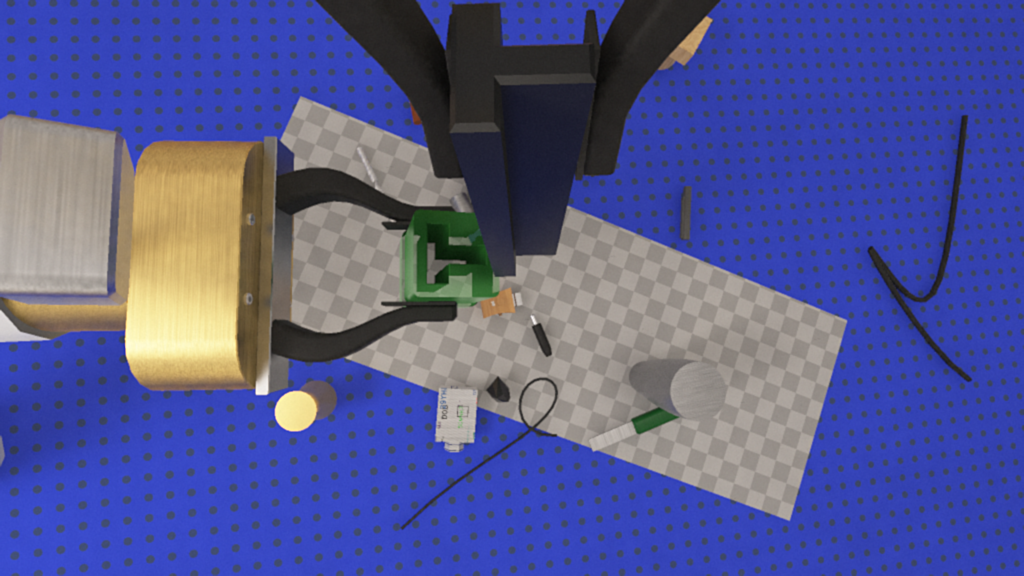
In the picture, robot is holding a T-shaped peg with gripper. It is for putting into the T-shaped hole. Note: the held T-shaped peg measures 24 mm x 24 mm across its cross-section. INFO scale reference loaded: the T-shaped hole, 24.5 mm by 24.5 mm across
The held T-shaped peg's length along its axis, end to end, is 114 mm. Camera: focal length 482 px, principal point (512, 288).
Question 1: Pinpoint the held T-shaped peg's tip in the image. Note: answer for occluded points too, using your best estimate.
(525, 247)

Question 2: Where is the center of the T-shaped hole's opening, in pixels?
(457, 254)

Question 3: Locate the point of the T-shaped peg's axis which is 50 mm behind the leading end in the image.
(524, 201)

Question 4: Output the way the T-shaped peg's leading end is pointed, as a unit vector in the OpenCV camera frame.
[0.03, 0.19, 0.98]

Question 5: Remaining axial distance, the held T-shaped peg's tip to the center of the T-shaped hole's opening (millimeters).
Hard to tell from nearly end-on: roughly 1 to 21 mm. A look from the side would help.

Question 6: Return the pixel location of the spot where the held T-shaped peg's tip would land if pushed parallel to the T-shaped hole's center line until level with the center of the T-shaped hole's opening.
(513, 253)

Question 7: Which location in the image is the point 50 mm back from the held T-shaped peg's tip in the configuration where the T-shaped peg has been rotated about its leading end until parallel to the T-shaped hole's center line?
(578, 218)

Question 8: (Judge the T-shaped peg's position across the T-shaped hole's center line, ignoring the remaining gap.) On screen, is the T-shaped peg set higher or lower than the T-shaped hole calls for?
higher

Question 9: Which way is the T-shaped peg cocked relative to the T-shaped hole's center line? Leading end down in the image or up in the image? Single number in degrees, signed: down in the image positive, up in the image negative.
5.5

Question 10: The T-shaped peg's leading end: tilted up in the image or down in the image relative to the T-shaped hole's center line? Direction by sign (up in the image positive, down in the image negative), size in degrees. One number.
-5.5

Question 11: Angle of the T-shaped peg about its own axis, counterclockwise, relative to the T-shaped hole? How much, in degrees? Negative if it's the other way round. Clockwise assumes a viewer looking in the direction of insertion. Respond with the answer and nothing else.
-1.0

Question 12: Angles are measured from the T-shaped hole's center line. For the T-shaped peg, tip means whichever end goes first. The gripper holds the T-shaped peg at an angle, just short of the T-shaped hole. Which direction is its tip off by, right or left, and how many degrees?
Right, 18.4 degrees
